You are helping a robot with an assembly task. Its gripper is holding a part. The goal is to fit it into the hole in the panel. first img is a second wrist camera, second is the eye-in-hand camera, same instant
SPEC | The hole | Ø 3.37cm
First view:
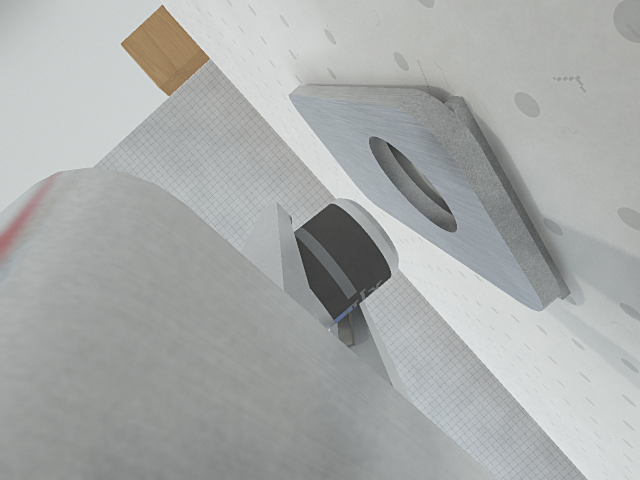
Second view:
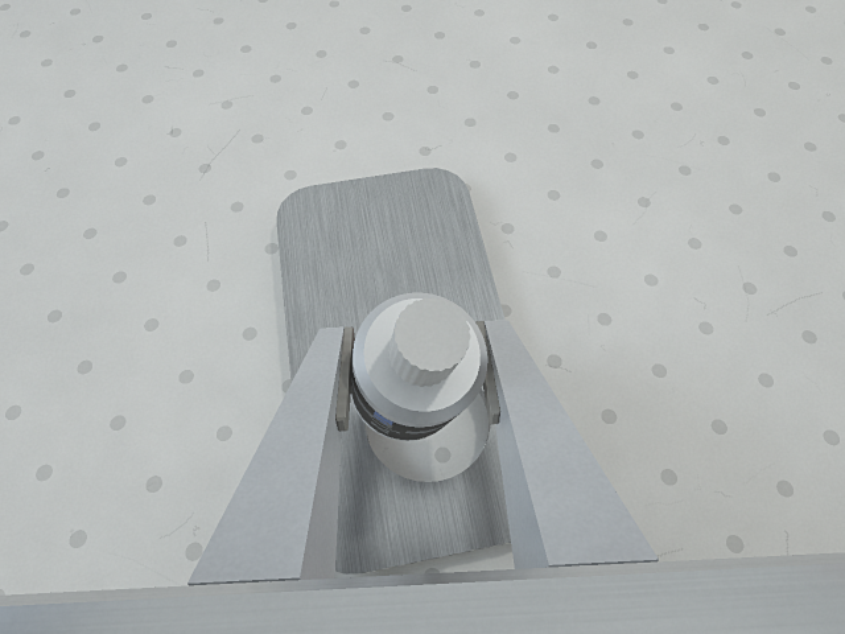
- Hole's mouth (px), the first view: (411, 185)
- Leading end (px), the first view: (371, 231)
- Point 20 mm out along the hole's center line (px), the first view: (355, 235)
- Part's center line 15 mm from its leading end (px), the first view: (330, 264)
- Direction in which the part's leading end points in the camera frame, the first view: [0.77, -0.62, 0.14]
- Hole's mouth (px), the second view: (427, 417)
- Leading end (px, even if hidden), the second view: (405, 387)
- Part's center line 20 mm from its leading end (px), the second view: (415, 366)
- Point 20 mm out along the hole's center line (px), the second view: (427, 394)
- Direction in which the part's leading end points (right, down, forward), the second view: [-0.14, 0.33, 0.93]
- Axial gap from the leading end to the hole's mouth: 15.5 mm
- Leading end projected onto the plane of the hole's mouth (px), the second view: (407, 405)
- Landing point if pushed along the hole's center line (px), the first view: (412, 194)
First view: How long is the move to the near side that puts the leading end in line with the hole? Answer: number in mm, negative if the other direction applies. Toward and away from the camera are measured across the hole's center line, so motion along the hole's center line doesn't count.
6.0
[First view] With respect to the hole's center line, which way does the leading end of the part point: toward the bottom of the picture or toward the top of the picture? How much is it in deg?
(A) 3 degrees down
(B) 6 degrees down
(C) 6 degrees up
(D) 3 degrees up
A
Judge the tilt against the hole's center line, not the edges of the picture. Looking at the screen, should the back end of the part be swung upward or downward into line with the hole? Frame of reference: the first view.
downward
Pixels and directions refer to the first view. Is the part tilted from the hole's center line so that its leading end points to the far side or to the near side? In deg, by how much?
10 degrees to the far side
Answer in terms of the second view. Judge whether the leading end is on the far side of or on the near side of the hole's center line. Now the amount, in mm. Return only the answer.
3.5 mm to the far side
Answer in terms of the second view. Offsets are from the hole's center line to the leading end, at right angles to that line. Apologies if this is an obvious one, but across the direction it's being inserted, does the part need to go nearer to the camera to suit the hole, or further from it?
nearer
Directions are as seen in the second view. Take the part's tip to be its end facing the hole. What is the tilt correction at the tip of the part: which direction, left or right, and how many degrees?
Right, 8°
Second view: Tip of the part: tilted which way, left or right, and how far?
8° to the left
